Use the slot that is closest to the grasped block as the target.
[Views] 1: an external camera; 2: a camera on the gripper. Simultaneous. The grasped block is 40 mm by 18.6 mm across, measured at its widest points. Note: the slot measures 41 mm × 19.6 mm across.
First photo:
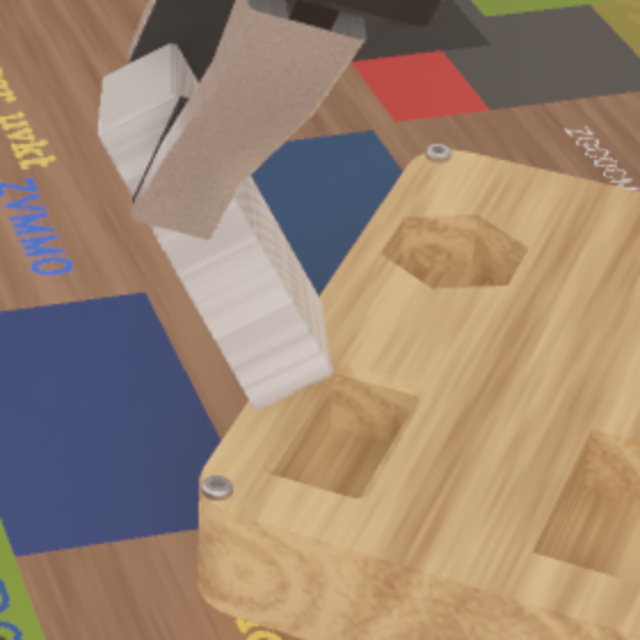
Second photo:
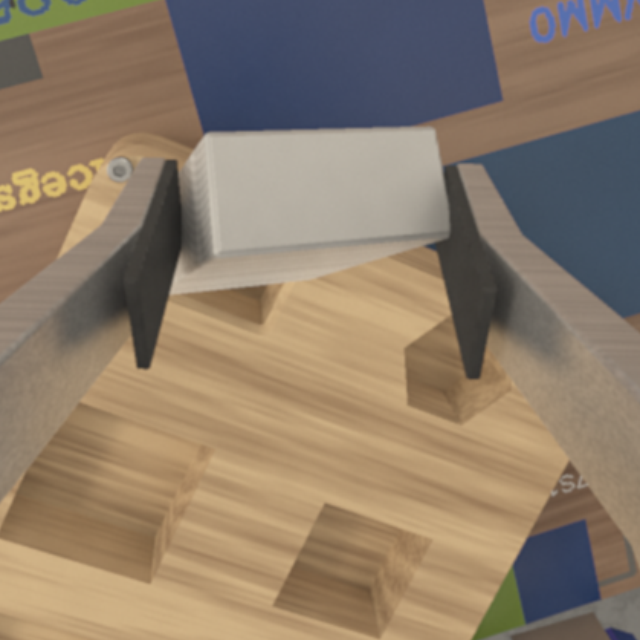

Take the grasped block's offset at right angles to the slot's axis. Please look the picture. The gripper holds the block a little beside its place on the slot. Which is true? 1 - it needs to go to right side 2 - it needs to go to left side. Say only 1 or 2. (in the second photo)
2
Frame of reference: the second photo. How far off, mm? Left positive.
-5.3 mm
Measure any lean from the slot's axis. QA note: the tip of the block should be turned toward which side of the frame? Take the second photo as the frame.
Right
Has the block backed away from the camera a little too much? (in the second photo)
No
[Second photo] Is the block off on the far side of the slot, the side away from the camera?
No
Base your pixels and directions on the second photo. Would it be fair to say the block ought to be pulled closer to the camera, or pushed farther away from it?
pushed
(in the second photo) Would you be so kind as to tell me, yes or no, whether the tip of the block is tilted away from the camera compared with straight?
Yes
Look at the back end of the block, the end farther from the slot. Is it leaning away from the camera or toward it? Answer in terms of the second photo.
Toward it
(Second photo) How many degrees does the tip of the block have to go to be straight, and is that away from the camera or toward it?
30°, toward the camera
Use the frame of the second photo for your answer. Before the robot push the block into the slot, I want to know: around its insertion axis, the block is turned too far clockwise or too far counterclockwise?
Too far counterclockwise
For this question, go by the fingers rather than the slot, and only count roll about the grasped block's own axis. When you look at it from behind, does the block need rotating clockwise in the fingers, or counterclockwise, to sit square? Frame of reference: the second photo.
clockwise
